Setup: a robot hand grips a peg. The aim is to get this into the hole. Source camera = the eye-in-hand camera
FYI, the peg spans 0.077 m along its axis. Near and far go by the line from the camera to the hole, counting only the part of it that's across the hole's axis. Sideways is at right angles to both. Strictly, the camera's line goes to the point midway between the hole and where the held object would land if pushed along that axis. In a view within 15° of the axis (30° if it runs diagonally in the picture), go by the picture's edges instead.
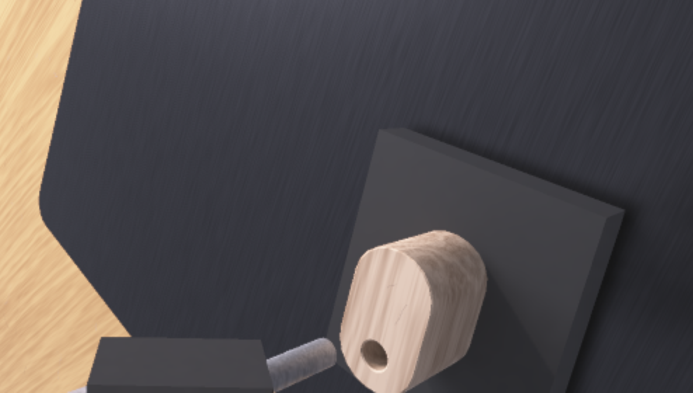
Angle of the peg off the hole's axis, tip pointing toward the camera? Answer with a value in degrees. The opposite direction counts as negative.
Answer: 0
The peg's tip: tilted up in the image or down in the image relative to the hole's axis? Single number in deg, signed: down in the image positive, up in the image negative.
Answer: 0
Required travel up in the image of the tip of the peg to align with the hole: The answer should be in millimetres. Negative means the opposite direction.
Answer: -5.1
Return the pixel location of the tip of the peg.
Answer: (325, 352)
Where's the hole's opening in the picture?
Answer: (374, 355)
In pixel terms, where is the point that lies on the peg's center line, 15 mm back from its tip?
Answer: (284, 370)
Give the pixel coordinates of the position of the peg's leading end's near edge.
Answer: (334, 347)
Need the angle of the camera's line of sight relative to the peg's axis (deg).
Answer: 42°
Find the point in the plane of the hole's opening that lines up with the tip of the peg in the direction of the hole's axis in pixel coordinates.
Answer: (364, 335)
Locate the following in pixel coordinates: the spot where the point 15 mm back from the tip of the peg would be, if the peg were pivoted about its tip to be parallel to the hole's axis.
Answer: (284, 370)
